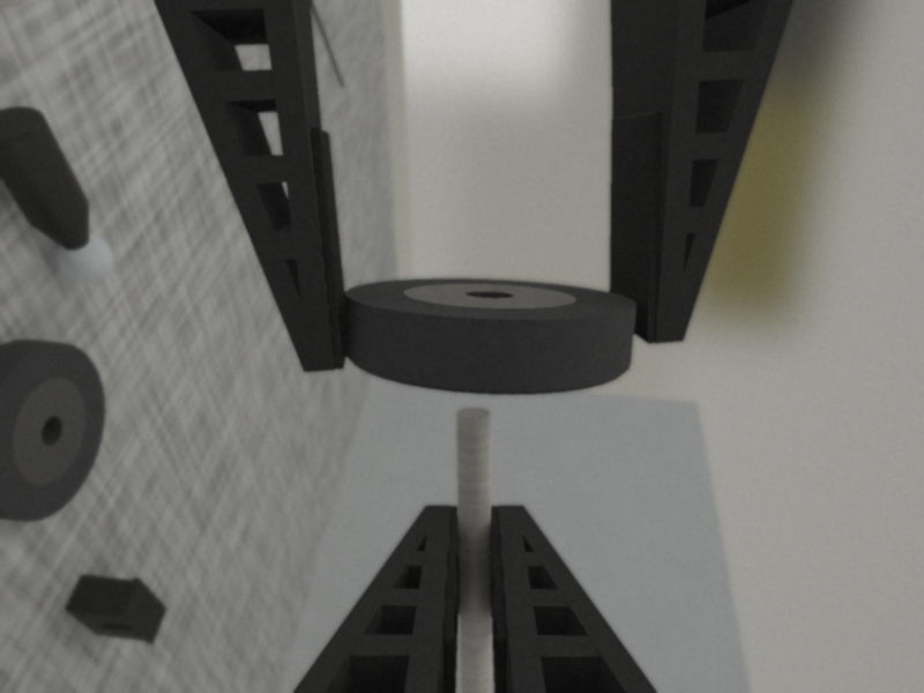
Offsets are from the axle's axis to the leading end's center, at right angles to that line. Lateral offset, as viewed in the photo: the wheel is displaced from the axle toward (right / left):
Right

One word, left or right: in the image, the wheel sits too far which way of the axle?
right

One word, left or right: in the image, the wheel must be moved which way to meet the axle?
left

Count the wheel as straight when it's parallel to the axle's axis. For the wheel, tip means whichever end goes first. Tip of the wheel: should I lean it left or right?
Right.

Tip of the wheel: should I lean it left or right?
Right.

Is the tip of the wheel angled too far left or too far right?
Too far left

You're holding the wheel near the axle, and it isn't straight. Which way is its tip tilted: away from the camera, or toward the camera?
toward

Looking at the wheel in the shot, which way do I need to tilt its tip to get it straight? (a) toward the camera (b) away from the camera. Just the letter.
b

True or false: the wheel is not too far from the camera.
False
